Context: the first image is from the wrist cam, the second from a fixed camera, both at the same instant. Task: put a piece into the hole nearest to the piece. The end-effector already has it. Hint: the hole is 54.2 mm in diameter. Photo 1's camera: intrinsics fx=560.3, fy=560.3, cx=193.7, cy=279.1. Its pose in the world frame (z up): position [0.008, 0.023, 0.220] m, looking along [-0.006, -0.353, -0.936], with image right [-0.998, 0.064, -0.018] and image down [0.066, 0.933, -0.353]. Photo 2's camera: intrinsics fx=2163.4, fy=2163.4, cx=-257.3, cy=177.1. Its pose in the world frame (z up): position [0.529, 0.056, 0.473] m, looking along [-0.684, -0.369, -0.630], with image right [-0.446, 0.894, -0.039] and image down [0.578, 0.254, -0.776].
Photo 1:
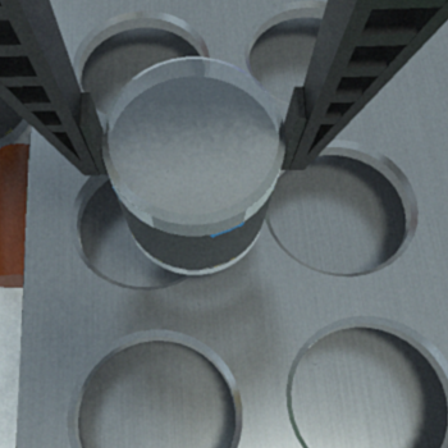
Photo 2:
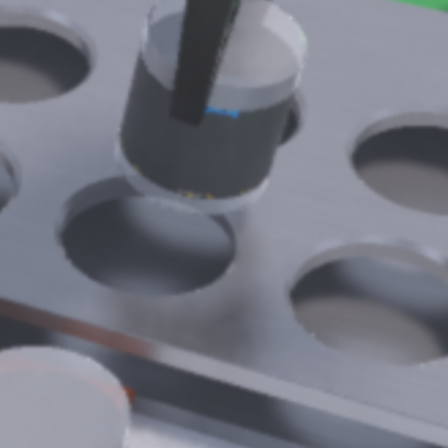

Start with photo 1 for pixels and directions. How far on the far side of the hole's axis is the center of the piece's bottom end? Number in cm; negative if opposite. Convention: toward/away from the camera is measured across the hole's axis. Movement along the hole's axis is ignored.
-0.73
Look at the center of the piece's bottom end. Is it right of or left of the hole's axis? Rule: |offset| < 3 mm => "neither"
Right
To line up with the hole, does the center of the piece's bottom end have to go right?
No
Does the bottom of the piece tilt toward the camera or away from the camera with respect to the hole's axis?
Away
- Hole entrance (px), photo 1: x=147, y=217
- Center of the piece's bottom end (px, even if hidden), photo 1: x=195, y=210
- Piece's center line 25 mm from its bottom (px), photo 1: x=194, y=180
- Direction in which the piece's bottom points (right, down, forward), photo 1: [0.01, 0.24, 0.97]
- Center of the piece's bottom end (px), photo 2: x=190, y=166
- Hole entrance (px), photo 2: x=148, y=233
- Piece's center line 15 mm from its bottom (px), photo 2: x=200, y=130
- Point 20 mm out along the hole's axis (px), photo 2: x=153, y=183
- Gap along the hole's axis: 1.53 cm
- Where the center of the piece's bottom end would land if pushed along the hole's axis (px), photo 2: x=185, y=204
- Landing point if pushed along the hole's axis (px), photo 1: x=196, y=229
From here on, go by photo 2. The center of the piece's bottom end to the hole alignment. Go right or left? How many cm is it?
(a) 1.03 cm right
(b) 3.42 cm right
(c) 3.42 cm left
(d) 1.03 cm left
d
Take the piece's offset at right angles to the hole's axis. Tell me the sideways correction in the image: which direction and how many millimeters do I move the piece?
Left, 10.3 mm
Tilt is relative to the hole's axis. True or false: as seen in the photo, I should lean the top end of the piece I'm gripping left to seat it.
True
